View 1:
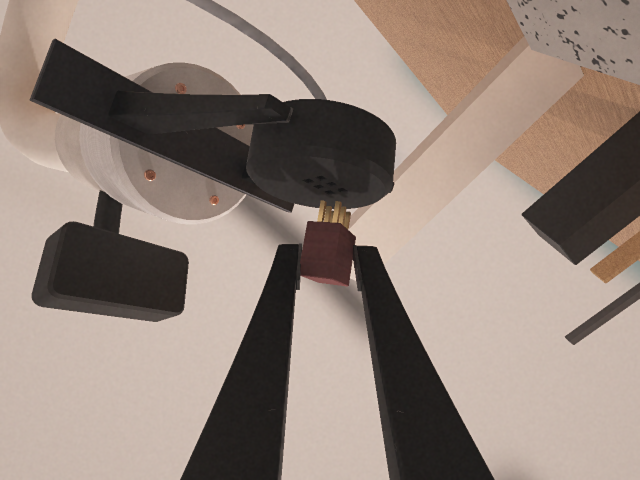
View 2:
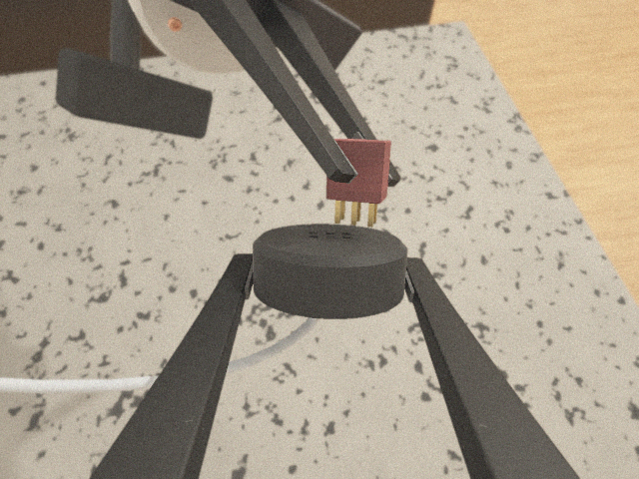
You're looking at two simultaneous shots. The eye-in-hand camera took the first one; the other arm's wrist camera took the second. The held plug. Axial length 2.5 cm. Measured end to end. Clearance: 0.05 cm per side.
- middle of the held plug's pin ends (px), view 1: (336, 206)
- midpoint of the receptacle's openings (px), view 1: (325, 185)
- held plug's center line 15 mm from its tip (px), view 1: (329, 251)
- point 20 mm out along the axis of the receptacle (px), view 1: (317, 247)
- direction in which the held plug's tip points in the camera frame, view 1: [0.16, -0.97, 0.20]
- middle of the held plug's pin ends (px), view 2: (355, 222)
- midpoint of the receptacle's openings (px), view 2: (330, 235)
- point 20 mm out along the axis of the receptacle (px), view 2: (332, 170)
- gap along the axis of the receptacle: 4 mm
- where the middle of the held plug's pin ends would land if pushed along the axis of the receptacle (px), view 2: (355, 236)
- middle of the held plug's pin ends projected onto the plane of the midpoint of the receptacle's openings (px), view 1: (337, 194)
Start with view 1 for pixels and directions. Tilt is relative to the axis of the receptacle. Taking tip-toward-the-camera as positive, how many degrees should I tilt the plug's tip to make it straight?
-2.1 degrees
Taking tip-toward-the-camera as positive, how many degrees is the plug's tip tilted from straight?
2.1 degrees
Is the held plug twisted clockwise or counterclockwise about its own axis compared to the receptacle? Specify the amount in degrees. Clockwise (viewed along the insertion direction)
clockwise, 19.2°
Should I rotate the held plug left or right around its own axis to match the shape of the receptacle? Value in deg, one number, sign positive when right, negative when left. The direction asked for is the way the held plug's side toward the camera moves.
-19.2
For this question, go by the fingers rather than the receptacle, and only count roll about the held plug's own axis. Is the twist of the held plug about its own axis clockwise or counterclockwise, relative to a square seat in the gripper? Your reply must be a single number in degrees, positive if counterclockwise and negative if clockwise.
23.2
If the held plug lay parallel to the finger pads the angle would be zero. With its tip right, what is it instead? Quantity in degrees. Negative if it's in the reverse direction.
8.3
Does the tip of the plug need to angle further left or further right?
Further left
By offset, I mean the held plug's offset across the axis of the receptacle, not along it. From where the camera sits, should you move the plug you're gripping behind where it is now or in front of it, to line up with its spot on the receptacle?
In front
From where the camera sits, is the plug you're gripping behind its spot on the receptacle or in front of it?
Behind
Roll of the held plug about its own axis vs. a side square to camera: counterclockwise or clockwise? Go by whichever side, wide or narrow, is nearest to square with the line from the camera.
counterclockwise
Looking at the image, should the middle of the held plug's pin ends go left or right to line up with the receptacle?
left
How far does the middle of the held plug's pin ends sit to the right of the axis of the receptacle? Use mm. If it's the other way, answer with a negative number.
4
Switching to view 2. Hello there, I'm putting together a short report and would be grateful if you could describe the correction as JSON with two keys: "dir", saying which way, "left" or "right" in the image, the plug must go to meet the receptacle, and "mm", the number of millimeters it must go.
{"dir": "left", "mm": 8}
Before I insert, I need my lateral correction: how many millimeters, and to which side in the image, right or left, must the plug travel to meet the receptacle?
8 mm, left
